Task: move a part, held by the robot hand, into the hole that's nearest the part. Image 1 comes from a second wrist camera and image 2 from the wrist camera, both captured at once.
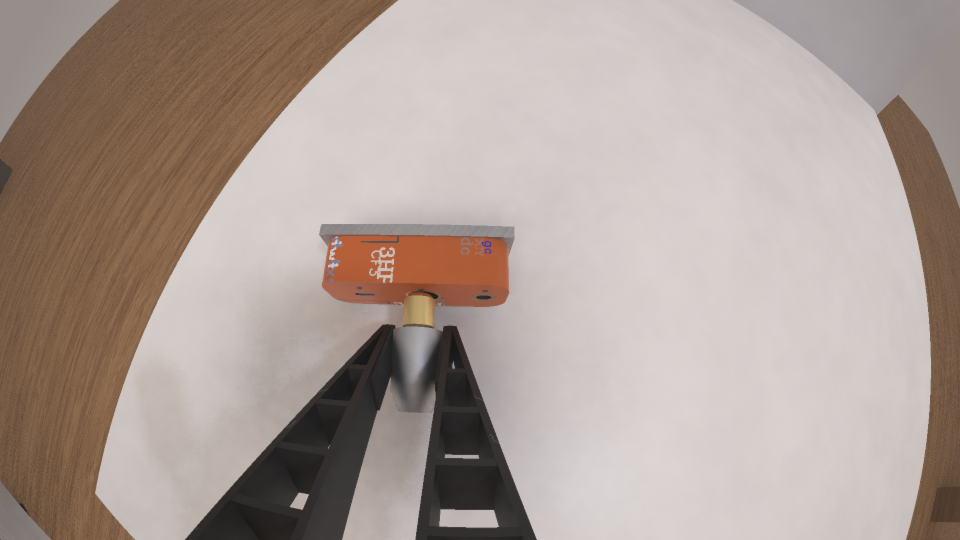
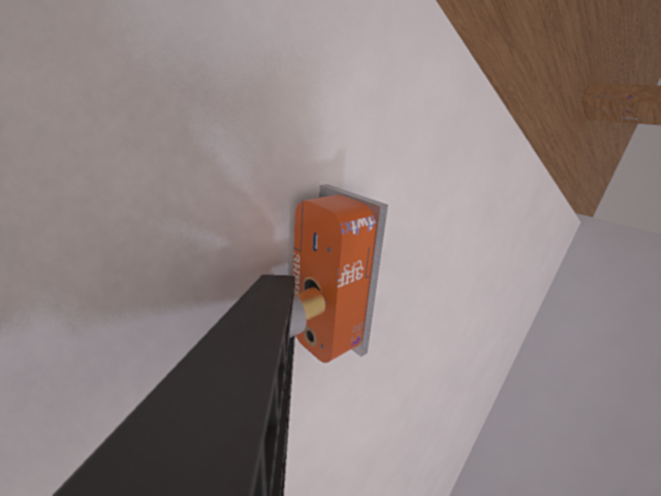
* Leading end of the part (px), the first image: (419, 295)
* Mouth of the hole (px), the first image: (423, 296)
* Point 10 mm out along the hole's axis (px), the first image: (422, 320)
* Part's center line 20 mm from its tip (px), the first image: (417, 347)
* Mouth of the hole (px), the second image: (312, 292)
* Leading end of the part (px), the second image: (319, 299)
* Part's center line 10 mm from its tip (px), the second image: (300, 307)
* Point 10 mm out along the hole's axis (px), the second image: (293, 299)
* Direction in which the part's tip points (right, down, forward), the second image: [0.75, -0.23, 0.62]
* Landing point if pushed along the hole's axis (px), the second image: (322, 298)
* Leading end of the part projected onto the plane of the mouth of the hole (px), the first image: (420, 290)

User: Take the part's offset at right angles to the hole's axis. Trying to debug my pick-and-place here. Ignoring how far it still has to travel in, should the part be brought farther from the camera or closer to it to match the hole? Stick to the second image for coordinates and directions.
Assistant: Farther

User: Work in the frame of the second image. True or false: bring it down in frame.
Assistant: False
